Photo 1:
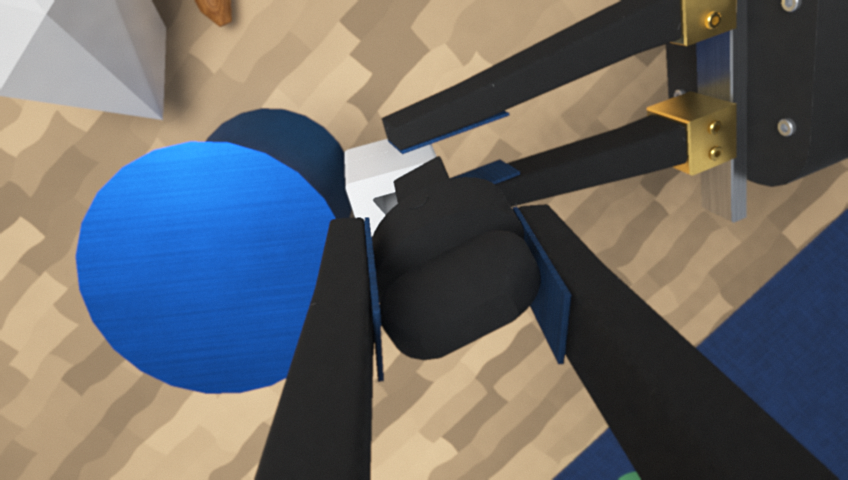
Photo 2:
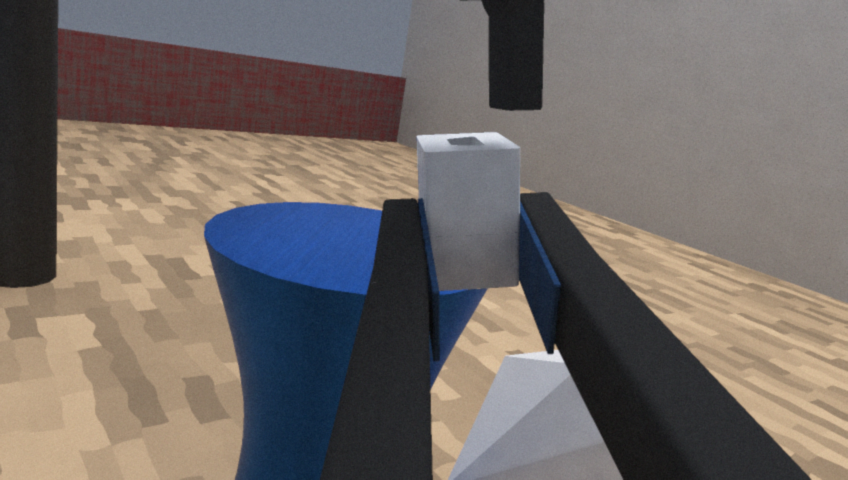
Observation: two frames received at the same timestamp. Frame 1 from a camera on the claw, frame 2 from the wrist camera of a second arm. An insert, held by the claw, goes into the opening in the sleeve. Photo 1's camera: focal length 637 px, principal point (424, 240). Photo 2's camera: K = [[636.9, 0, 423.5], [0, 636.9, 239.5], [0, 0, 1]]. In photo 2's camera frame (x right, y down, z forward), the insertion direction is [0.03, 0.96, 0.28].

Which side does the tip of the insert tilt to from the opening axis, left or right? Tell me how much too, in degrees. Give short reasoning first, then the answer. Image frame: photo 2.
Tip at (512, 108)
10 mm back along its center line: (512, 46)
If it were straight, that would be at (512, 46)
The difference has a component of 0.0 px left
At about 6.17 px/mm, that's 0.0 / 6.17 = 0.0 mm
Its rear end leans asin(0.0 / 10) = 0° that way
So: 0 degrees
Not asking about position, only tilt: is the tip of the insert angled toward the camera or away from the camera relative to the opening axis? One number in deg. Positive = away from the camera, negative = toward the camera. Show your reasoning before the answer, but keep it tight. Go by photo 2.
If it were straight, the insert would be seen about 85° from end-on
It's seen about 85° from end-on
Its rear end leans 85 - 85 = 0°
So: 0
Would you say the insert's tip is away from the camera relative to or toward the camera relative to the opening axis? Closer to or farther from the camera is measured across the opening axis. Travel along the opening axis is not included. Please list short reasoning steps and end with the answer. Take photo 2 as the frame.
Photo 2: tip at (512, 108), opening at (464, 141)
Photo 1: tip at (421, 176), opening at (400, 201)
Let g be the gap along the axis, d the offset away from photo 2's camera, and s the offset to the right in photo 2
s ≈ 8.3 mm
In photo 2 it looks 5.3 mm out along the axis: 0.99 g + 0.13 d = 5.3
In photo 1 it looks 5.9 mm across the axis (right is positive): -0.99 d + 0.11 s = 5.9
Solving: g = 6.0 mm, d = -5.0 mm
So: toward
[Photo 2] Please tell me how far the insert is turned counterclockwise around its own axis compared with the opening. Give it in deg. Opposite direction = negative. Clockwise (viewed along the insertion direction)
14
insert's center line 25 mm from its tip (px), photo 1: (436, 224)
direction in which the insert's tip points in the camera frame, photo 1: [-0.12, -0.46, 0.88]
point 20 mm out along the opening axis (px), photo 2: (462, 23)
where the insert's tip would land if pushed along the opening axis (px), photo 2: (511, 144)
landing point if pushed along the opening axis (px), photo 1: (418, 167)
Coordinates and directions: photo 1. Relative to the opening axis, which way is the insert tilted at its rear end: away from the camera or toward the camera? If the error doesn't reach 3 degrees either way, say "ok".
ok
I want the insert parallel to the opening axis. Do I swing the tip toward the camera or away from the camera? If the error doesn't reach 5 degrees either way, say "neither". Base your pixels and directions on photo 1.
neither
